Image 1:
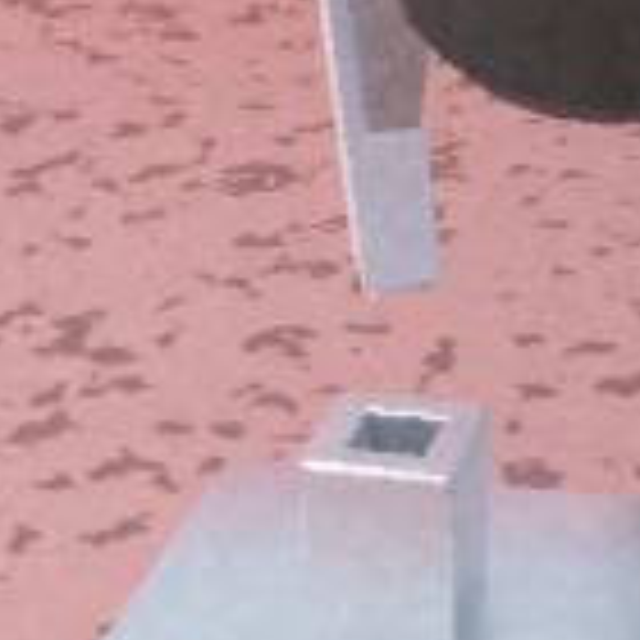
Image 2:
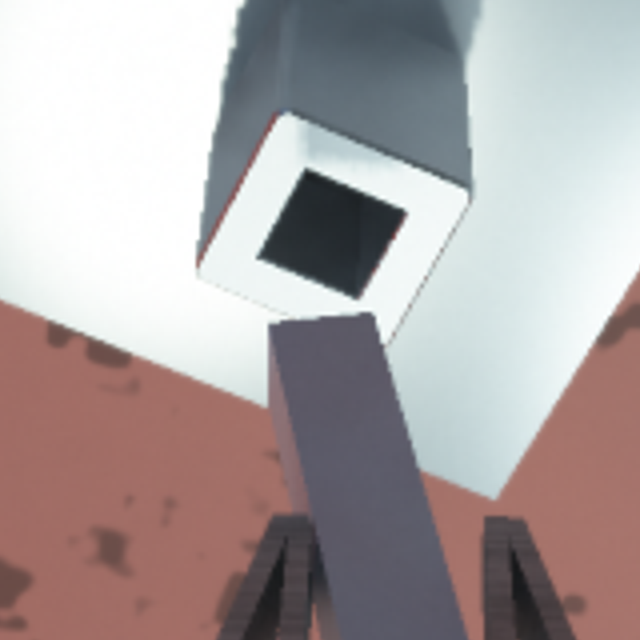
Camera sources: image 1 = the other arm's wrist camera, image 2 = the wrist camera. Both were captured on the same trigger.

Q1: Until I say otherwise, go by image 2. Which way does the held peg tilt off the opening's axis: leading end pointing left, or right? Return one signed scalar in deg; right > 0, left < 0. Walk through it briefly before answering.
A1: Leading end at (319, 356)
20 mm back along its center line: (369, 549)
If it were straight, that would be at (312, 523)
The difference has a component of 58.1 px right
At about 15.32 px/mm, that's 58.1 / 15.32 = 3.8 mm
Its rear end leans asin(3.8 / 20) = 11° that way, so its leading end points left
Final answer: -11
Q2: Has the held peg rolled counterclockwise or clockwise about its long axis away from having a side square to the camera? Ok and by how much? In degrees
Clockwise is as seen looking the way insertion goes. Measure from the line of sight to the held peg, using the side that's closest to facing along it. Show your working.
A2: Across its leading end, its midline runs from (267, 361) to (372, 350)
Square to the camera, that would run from (268, 369) to (371, 342)
So it's rolled about 11° clockwise
Final answer: 11 deg clockwise
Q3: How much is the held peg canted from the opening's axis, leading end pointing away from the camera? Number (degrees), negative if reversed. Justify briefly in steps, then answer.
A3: Leading end at (319, 356)
20 mm back along its center line: (369, 549)
If it were straight, that would be at (312, 523)
The difference has a component of 27.9 px away from the camera
At about 12.46 px/mm, that's 27.9 / 12.46 = 2.2 mm
Its rear end leans asin(2.2 / 20) = 6° that way, so its leading end points towards the camera
Final answer: -6
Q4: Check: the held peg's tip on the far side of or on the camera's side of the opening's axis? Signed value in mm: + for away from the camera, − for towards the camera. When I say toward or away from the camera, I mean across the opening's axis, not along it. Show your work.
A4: Image 2: leading end at (319, 356), opening at (332, 235)
Image 1: leading end at (396, 267), opening at (395, 432)
Let g be the gap along the axis, d the offset away from image 2's camera, and s the offset to the right in image 2
s ≈ -0.6 mm
In image 2 it looks 8.7 mm out along the axis: 0.5 g + 0.87 d = 8.7
In image 1 it looks 16.5 mm out along the axis: 0.88 g - 0.06 d - 0.46 s = 16.5
Solving: g = 18.4 mm, d = -0.6 mm
Final answer: -0.6
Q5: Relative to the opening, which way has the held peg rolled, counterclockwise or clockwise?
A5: Counterclockwise
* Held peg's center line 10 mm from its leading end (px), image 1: (386, 181)
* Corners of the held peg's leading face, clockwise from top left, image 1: (353, 253), (425, 237), (440, 280), (366, 296)
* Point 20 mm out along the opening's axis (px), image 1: (391, 254)
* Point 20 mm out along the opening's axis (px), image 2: (326, 375)
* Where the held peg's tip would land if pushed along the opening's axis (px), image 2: (325, 228)
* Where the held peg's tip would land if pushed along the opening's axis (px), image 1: (399, 429)
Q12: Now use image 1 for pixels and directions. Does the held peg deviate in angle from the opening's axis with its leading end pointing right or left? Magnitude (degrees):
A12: 5 deg right
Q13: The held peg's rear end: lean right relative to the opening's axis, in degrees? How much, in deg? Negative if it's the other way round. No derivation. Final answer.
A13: -5
